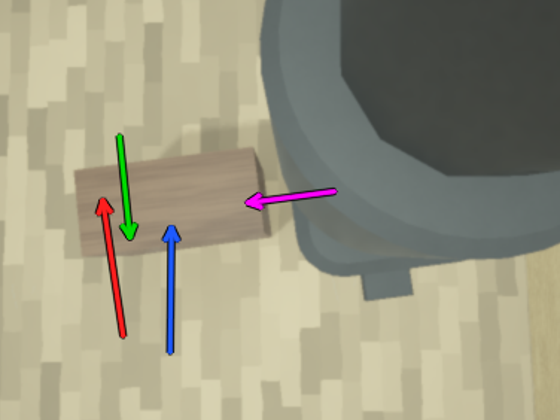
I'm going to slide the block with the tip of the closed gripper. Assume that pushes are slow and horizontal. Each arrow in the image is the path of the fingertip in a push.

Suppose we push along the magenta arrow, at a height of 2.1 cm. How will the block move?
It slides along with almost no turn.
